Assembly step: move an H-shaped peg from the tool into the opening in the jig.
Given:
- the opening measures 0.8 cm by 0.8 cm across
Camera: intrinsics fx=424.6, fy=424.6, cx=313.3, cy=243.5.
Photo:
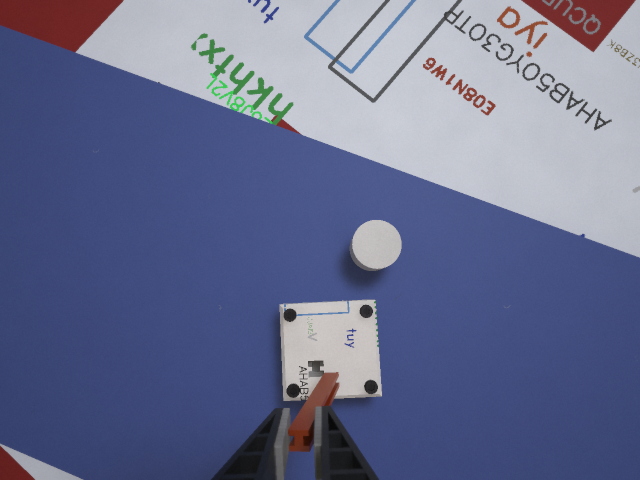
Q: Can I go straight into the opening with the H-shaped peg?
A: No. Tilt the H-shaped peg's back end 10° right and 4° up in the image, pivoting on its tip. Shift the H-shaped peg 8.0 mm left and 4.6 mm up in the image. Then slide it straight in.
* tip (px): (332, 379)
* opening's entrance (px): (316, 368)
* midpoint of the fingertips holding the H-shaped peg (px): (303, 421)
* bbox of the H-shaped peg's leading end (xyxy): [324, 372, 339, 386]
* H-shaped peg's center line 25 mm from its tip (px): (323, 395)
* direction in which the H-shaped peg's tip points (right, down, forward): [0.19, 0.03, 0.98]
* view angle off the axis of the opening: 10°
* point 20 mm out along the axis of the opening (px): (315, 376)
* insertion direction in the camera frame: [0.02, 0.11, 0.99]
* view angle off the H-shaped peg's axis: 18°
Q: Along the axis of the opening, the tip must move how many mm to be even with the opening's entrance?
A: Can't tell exactly when looking along the axis: about 0 to 12 mm. A side view would help.
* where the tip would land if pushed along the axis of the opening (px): (331, 378)
